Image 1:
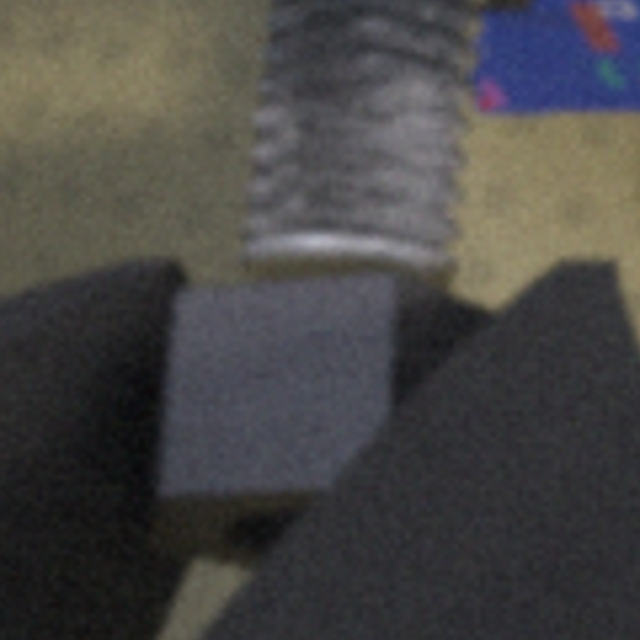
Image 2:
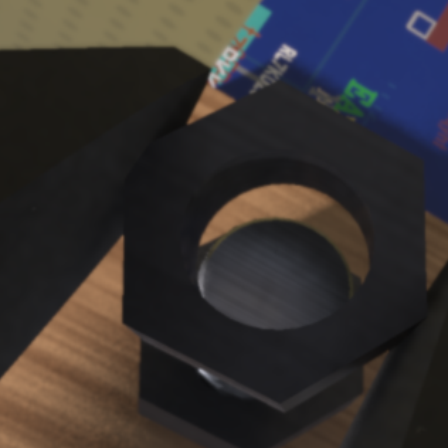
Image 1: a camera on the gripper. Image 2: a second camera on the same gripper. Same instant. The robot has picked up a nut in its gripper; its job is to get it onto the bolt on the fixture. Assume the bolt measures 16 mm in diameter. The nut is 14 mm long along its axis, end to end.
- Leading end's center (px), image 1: (351, 346)
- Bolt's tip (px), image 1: (345, 278)
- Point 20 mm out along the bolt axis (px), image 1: (321, 571)
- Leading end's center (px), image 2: (284, 264)
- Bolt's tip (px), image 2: (278, 286)
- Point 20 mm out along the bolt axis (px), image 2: (303, 233)
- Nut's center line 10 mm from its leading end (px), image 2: (281, 245)
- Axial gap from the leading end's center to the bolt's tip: 4.5 mm
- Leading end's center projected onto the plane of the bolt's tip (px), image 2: (279, 275)
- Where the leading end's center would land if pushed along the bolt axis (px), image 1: (357, 282)

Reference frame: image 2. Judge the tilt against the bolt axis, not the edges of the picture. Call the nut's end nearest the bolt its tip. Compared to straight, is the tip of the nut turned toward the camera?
No

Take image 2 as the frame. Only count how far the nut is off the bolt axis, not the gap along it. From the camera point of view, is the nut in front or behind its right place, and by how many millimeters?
Behind, 1.2 mm

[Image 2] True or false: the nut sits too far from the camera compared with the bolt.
True
